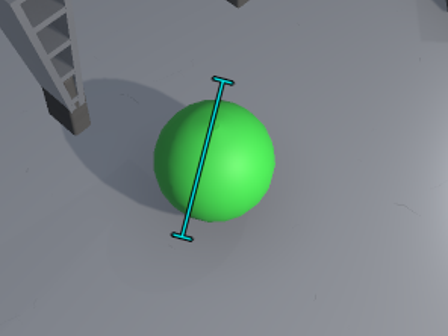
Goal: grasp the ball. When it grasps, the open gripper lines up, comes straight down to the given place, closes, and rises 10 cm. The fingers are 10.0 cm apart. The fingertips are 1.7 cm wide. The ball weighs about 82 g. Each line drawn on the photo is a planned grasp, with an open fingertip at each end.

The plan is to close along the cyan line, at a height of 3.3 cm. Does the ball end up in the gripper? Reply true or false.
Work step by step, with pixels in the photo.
Open fingertips: [182, 237] and [223, 80]
Way in: clear.
The fingers overlap it by 3.0 cm from their tips.
Width at the pads: 6.3 cm
Once gripped, the pads press on it about 10° from head-on.
Weight: about 82 g
Center of mass: [214, 160], 0.6 cm horizontally from the middle of where it's gripped
The pads can hold that.
Answer: true
